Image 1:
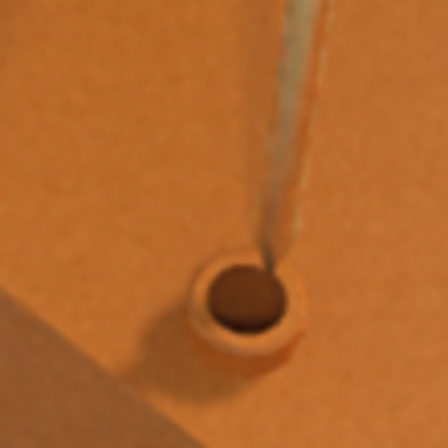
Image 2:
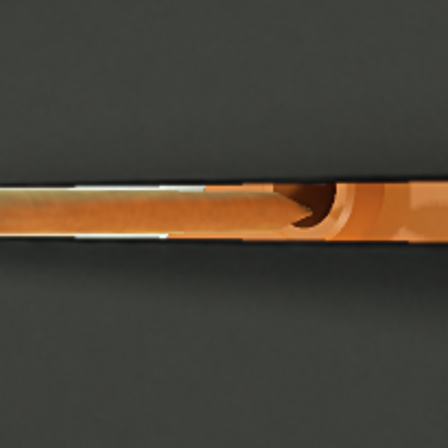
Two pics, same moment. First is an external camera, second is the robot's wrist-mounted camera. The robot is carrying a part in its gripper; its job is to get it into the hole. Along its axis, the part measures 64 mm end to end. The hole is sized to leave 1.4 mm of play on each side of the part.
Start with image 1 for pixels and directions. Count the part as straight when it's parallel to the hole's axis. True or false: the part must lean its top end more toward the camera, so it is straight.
True
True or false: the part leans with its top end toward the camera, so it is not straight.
False
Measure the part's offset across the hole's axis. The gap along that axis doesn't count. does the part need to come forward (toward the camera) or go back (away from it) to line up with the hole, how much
forward, 1.8 mm
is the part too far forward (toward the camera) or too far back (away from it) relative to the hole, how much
too far back, 1.8 mm
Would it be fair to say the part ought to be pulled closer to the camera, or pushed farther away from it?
pulled
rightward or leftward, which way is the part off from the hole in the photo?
rightward
